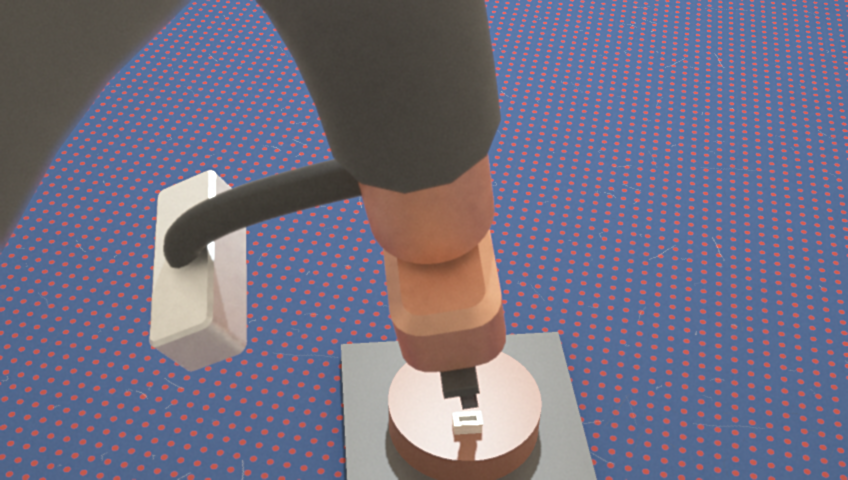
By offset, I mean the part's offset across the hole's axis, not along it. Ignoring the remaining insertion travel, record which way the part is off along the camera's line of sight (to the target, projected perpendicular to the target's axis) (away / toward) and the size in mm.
Away, 1.1 mm

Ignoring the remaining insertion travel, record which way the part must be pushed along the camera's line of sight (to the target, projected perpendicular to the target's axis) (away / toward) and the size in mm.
Toward, 1.1 mm

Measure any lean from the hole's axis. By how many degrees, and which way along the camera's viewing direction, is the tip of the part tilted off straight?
14° away from the camera

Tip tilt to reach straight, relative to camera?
14° toward the camera.

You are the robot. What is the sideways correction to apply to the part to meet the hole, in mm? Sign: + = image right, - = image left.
-0.8 mm

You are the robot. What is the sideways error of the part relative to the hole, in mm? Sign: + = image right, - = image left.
+0.8 mm

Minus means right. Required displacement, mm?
0.8 mm

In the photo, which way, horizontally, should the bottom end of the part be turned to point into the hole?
Left

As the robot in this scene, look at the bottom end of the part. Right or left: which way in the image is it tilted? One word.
right

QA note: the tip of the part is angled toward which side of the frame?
Right
